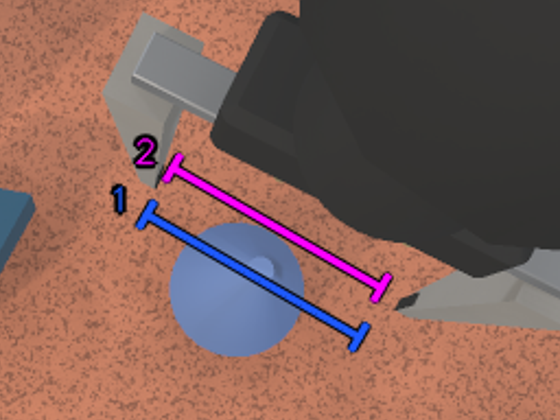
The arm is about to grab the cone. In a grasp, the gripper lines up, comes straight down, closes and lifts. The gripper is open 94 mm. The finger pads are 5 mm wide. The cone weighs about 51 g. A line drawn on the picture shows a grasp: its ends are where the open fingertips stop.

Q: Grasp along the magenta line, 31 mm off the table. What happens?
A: The fingers miss it, and close on air.
